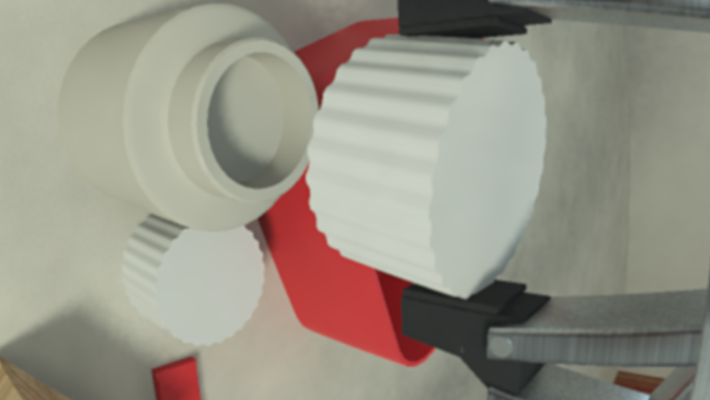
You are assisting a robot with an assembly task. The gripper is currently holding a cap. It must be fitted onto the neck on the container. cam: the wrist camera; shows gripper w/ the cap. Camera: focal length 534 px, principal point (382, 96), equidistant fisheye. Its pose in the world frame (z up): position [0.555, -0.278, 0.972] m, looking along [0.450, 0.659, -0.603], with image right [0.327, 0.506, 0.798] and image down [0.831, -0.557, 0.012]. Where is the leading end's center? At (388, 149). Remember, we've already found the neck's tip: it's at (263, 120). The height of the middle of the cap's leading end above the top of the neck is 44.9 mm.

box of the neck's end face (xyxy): [197, 40, 318, 200]
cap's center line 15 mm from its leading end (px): (444, 161)
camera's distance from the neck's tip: 15.5 cm
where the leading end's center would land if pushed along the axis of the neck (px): (262, 137)
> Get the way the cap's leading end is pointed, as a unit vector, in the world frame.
[-0.07, 0.06, -1.00]
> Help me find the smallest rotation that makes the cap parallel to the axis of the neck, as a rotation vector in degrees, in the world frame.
[-3, -4, 0]
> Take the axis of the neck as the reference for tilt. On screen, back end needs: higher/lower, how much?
Higher, 5.4°
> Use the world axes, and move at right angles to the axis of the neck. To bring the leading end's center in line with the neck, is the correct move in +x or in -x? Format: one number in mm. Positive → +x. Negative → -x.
-3.9
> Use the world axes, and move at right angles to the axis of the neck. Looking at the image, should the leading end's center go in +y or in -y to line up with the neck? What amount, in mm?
2.8 mm +y
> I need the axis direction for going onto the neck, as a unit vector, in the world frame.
[0.00, 0.00, -1.00]
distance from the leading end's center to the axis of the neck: 4.8 mm
